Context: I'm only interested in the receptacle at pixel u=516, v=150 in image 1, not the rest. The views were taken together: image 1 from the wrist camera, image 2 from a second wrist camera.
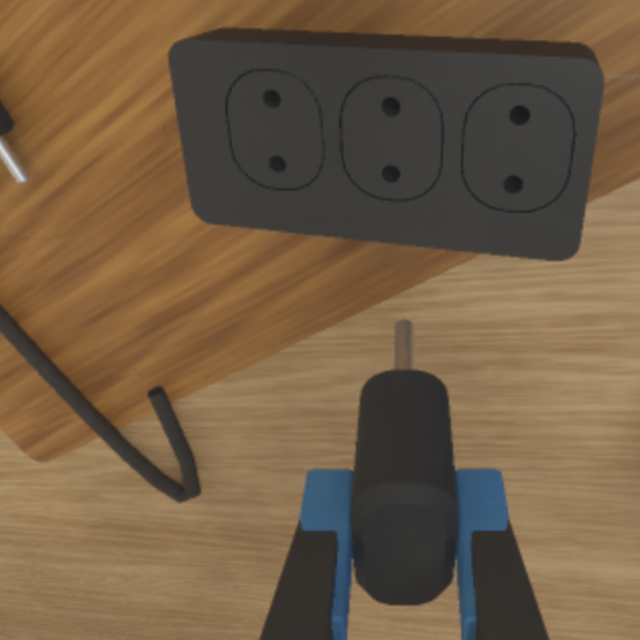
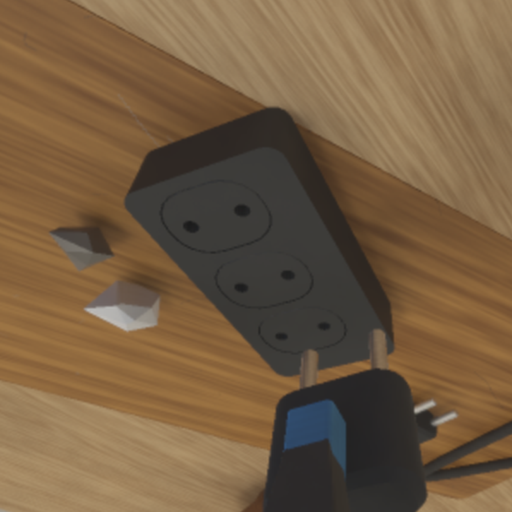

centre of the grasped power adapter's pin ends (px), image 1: (404, 357)
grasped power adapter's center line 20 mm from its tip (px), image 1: (404, 430)
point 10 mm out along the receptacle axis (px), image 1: (514, 164)
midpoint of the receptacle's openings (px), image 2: (216, 218)
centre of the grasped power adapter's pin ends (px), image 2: (343, 344)
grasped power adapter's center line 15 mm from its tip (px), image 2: (343, 389)
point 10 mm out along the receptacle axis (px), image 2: (210, 240)
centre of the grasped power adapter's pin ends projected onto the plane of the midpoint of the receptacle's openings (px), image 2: (342, 230)
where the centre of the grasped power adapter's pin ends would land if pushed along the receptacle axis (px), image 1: (435, 261)
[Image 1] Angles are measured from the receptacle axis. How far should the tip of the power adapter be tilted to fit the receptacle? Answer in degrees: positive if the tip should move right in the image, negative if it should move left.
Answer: +13°
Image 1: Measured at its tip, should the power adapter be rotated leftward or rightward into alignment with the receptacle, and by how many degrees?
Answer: Rightward, 13°
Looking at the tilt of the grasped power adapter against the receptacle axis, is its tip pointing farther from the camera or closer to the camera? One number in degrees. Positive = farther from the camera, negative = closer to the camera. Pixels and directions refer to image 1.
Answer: -3
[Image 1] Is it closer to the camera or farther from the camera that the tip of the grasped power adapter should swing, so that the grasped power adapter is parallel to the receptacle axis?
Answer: farther
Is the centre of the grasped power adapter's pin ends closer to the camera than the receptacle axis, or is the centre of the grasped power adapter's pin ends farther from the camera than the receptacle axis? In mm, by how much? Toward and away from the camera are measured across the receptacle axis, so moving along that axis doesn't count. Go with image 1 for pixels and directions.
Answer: 39 mm farther
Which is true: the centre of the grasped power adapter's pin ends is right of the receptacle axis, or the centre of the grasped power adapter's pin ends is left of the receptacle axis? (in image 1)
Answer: left
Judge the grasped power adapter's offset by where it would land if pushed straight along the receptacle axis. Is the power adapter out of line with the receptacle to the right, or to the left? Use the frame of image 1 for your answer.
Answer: left
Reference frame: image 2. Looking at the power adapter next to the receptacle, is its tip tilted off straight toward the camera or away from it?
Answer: Its tip is tilted off away from the camera.
